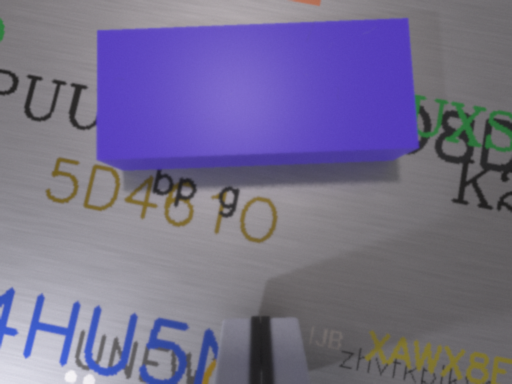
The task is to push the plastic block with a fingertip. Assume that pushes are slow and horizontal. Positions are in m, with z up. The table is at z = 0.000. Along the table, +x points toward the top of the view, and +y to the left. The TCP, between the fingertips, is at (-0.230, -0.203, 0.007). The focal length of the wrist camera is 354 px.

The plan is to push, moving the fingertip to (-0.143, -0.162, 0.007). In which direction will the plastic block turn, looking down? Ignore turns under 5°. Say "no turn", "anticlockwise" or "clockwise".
clockwise

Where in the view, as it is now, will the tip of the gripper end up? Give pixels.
(122, 46)

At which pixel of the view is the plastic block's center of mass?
(255, 99)

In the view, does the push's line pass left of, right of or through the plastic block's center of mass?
Left of it
